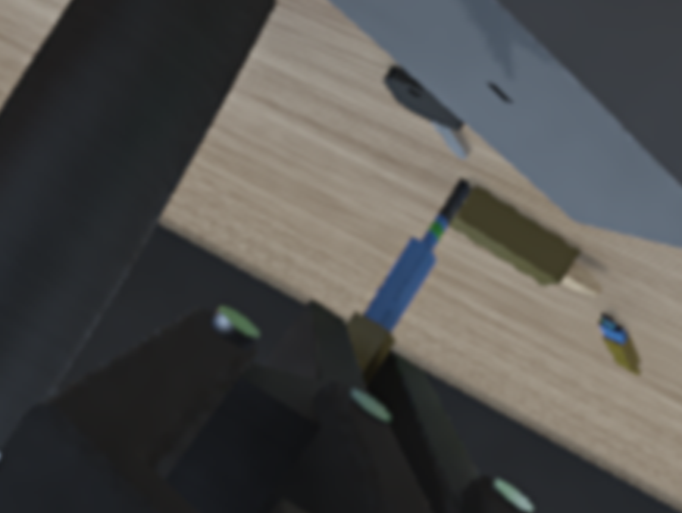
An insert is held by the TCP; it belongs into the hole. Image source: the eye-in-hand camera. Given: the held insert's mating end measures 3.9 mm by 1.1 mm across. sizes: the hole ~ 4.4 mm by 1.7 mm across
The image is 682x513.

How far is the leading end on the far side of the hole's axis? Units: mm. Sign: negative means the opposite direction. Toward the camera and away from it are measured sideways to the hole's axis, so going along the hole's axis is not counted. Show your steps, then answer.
Leading end at (465, 183), hole at (499, 92)
Gap along the axis ≈ 12.2 mm
Pushed straight in, it lands at (519, 98)
Its miss has a component of 4.7 px closer to the camera
Scale that way ≈ 2.53 px/mm
Offset = 4.7 / 2.53 = 1.9 mm
Answer: -1.9

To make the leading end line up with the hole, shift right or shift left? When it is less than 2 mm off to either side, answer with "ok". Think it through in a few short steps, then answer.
Leading end at (465, 183), hole at (499, 92)
Gap along the axis ≈ 12.2 mm
Pushed straight in, it lands at (519, 98)
Its miss has a component of 20.5 px right
Scale that way ≈ 8.04 px/mm
Offset = 20.5 / 8.04 = 2.5 mm
Answer: Left
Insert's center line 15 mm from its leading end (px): (400, 286)
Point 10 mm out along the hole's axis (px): (455, 161)
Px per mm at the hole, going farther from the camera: 2.5
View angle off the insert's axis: 77 degrees
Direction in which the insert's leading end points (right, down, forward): [0.52, -0.85, -0.09]
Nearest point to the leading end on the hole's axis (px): (446, 176)
